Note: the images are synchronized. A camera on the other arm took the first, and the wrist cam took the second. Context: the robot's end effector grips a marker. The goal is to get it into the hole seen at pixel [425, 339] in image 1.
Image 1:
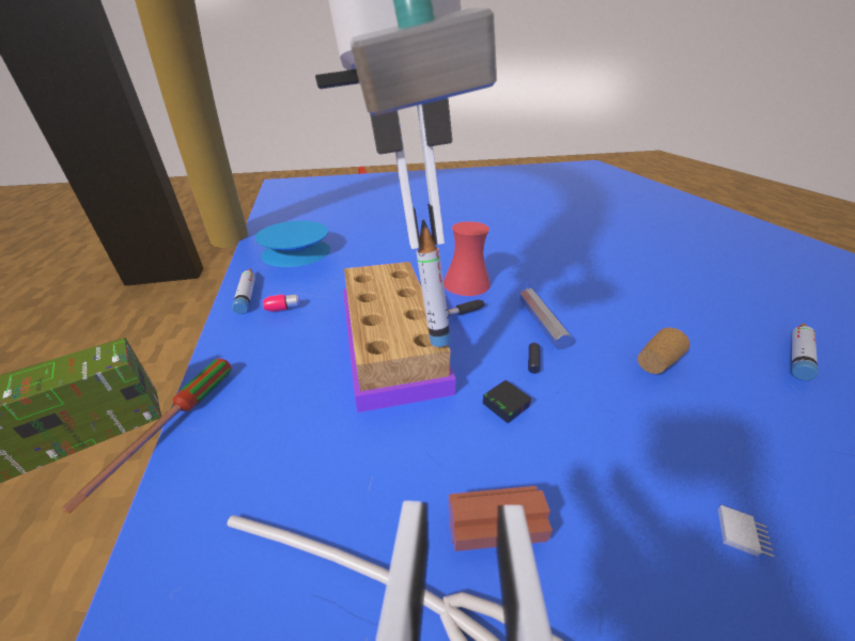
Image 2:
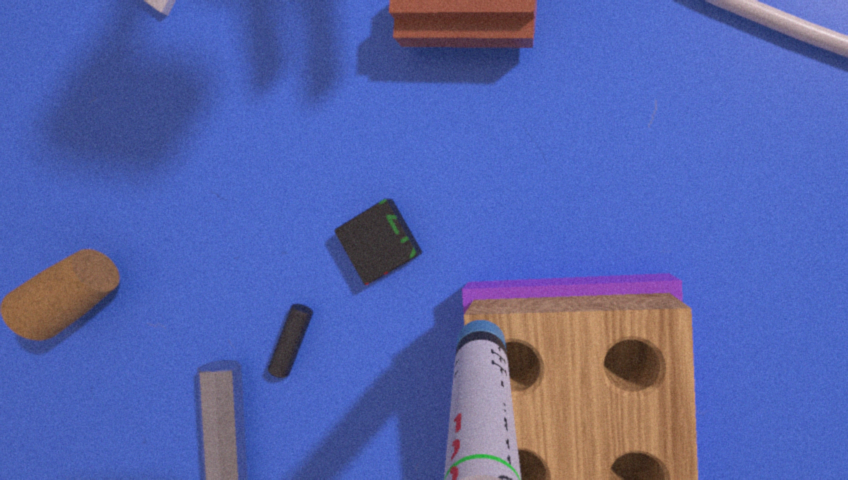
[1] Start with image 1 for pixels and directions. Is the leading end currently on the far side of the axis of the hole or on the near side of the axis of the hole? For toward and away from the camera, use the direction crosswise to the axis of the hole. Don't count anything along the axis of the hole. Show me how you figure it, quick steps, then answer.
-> Image 1: leading end at [440, 342], hole at [425, 339]
Image 2: leading end at [480, 340], hole at [513, 368]
Let g be the gap along the axis, d the offset away from image 1's camera, and s the offset to the right in image 1
s ≈ 12.3 mm
In image 1 it looks -2.6 mm out along the axis: 0.79 g + 0.62 d - 0.02 s = -2.6
In image 2 it looks -6.8 mm out along the axis: 0.32 g + 0.95 d - 0.06 s = -6.8
Solving: g = 2.8 mm, d = -7.3 mm
=> Near side
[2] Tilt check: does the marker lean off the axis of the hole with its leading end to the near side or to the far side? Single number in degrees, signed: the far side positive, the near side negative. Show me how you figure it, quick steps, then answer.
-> If it were straight, the marker would be seen about 51° from end-on
It's seen about 60° from end-on
Its back end leans 60 - 51 = 9° to the far side, so its leading end points to the near side
=> -9
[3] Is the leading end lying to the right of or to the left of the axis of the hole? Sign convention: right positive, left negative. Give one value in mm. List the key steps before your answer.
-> Leading end at [440, 342], hole at [425, 339]
Gap along the axis ≈ 2.6 mm
Pushed straight in, it lands at [440, 345]
Its miss has a component of 15.7 px right
Scale that way ≈ 1.27 px/mm
Offset = 15.7 / 1.27 = 12.4 mm
=> 12.4
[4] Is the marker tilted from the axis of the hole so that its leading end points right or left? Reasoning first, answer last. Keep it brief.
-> Leading end at [440, 342]
50 mm back along its center line: [432, 282]
If it were straight, that would be at [442, 286]
The difference has a component of 10.2 px left
At about 1.42 px/mm, that's 10.2 / 1.42 = 7.2 mm
Its back end leans asin(7.2 / 50) = 8° that way, so its leading end points right
=> Right
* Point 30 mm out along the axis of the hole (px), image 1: [424, 307]
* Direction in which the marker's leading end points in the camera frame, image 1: [0.14, 0.89, 0.44]
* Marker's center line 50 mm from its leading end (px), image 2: [481, 434]
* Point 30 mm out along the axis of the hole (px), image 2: [508, 403]
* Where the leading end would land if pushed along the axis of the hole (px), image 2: [481, 338]
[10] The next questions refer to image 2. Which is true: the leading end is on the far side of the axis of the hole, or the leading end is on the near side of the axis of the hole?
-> Near side
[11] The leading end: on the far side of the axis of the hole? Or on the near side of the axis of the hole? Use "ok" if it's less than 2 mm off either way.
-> Near side
